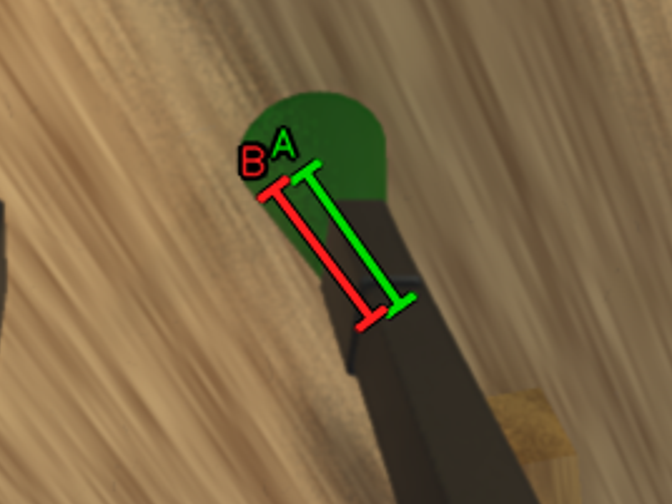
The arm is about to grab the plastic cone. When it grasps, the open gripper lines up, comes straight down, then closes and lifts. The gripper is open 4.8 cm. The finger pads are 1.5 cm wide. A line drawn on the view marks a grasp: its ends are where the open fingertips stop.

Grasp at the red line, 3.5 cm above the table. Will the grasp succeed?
Yes.
